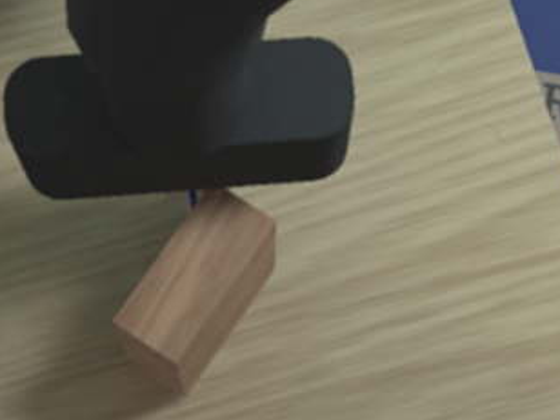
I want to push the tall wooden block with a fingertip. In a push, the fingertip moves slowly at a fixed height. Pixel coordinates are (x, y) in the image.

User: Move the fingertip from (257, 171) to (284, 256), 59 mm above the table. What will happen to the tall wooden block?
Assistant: It slides, and turns clockwise by about 25° (seen from above).
